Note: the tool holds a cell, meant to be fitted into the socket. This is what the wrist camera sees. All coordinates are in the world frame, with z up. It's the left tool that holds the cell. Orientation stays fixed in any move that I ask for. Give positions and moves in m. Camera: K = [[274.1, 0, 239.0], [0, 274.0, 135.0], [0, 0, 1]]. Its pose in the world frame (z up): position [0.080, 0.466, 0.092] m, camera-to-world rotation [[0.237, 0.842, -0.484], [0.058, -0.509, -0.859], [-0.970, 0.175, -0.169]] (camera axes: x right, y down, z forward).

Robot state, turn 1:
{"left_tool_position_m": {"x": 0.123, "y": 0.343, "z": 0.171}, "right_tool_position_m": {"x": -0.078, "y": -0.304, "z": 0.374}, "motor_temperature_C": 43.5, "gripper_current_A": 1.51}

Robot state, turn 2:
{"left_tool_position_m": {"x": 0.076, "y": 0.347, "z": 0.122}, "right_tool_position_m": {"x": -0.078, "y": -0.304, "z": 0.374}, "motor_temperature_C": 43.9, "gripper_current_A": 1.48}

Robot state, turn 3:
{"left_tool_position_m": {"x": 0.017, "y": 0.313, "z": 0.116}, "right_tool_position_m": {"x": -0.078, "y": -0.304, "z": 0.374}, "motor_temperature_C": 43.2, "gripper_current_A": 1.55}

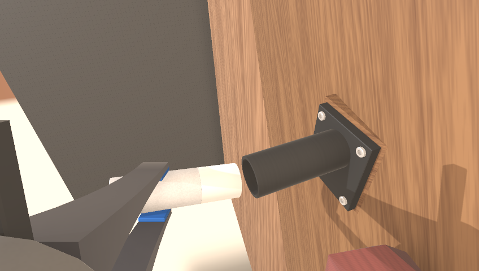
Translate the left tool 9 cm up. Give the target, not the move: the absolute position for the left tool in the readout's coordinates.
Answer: {"x": 0.017, "y": 0.313, "z": 0.206}
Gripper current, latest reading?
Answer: 1.55 A
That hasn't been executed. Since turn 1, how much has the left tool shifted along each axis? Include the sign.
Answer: {"x": -0.106, "y": -0.030, "z": -0.055}
